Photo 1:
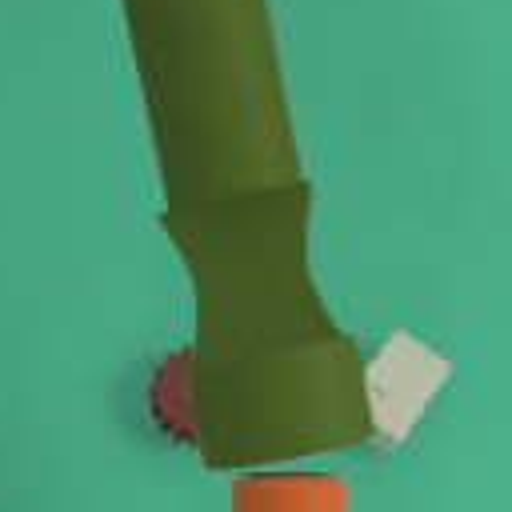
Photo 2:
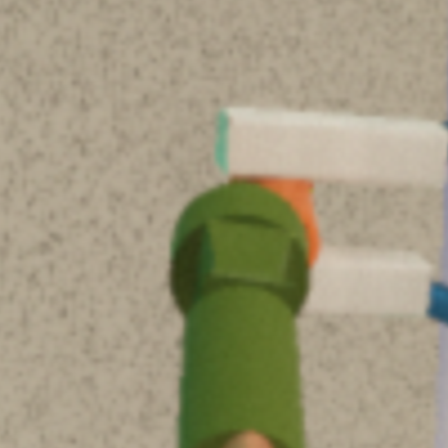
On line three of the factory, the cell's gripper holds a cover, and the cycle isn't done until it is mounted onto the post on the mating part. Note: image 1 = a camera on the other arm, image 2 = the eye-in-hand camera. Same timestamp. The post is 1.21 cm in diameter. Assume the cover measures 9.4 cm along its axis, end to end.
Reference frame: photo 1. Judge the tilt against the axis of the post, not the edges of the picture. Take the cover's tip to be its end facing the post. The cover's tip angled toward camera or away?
away
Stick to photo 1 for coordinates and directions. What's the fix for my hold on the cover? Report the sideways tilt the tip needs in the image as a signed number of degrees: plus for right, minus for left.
-13°
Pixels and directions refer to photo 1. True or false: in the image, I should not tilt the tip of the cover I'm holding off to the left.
False
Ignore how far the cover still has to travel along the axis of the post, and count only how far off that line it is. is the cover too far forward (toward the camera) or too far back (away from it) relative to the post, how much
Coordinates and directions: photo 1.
too far back, 5.5 mm
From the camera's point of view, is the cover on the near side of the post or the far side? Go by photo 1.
The far side.
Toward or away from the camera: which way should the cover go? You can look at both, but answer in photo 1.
Toward the camera
